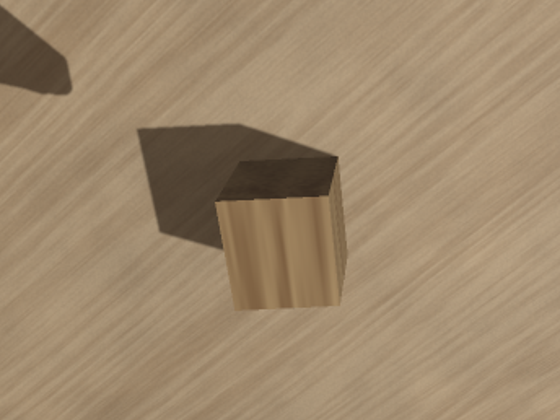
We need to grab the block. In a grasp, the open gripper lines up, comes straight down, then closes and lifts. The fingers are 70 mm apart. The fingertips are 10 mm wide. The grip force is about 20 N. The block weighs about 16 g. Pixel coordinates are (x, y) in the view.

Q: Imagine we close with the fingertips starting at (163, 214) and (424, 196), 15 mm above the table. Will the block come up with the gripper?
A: Yes.
